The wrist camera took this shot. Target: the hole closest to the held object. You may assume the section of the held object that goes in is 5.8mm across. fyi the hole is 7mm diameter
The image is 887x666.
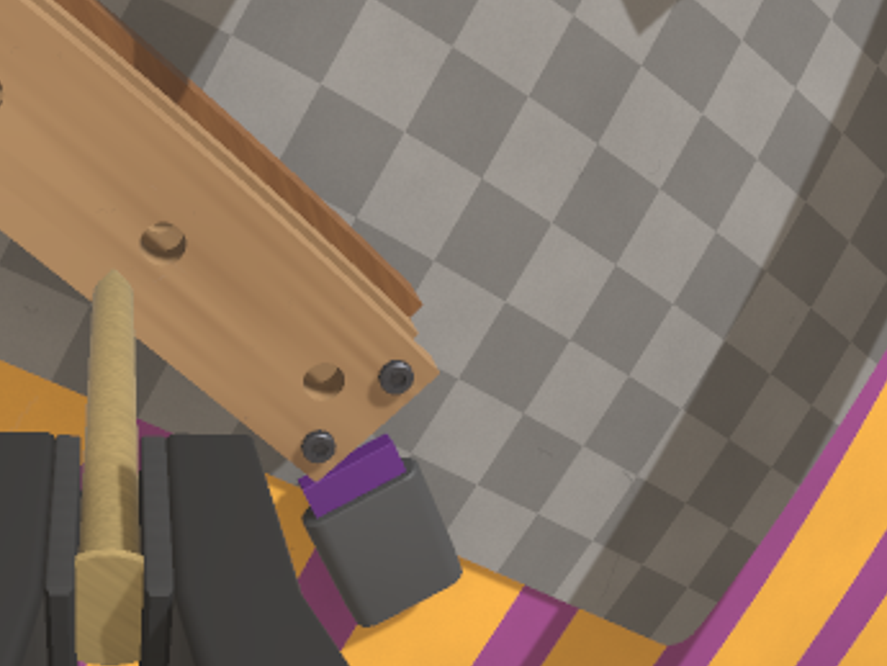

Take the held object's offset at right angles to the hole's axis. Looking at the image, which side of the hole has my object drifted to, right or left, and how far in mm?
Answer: Left, 8 mm
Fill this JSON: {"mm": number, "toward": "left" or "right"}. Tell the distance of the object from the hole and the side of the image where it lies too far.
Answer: {"mm": 8, "toward": "left"}
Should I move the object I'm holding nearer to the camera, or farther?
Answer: I should move it nearer.
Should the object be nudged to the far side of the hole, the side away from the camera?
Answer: No
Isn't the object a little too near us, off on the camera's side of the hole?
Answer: No
